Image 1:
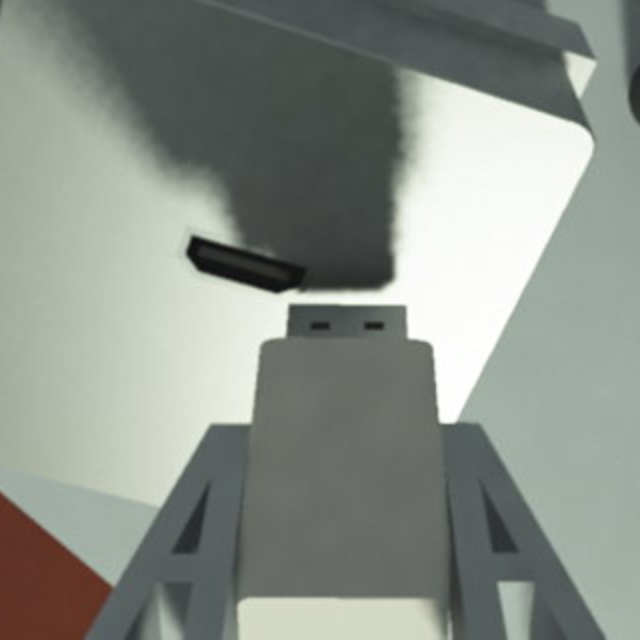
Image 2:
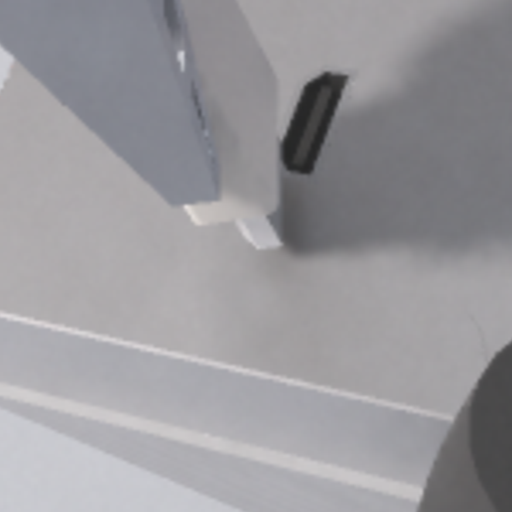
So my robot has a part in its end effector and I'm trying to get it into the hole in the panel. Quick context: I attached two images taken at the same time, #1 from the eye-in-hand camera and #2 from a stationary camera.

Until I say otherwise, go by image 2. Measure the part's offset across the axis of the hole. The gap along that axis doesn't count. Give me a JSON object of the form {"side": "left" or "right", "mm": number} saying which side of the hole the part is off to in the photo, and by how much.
{"side": "left", "mm": 8}

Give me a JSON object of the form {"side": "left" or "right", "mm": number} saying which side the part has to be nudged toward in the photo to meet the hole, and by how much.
{"side": "right", "mm": 8}

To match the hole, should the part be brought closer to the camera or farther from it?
Farther

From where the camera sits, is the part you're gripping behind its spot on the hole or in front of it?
In front

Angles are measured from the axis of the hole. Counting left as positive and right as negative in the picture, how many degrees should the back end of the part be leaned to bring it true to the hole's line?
-3°

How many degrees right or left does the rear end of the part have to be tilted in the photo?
3° right.

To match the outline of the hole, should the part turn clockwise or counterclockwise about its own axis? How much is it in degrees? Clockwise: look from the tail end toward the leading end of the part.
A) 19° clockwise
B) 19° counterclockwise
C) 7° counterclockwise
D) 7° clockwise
A

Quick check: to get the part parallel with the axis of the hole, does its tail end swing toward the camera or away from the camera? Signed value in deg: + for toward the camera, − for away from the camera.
2

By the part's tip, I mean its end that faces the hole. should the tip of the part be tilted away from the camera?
yes

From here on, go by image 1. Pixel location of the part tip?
(347, 317)

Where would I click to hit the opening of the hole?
(244, 267)

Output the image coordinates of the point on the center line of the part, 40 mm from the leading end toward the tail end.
(343, 607)

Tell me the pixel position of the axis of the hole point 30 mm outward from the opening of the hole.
(219, 440)

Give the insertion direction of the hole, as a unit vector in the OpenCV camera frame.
[0.00, -0.47, 0.88]

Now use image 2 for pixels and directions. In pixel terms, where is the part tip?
(263, 197)

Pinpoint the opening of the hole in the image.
(311, 121)

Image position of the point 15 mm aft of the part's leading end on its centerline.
(219, 117)

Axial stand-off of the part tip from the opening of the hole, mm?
3 mm

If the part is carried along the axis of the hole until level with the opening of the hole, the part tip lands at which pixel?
(271, 214)

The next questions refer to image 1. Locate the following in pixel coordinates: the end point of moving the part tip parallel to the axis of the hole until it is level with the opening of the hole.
(347, 300)
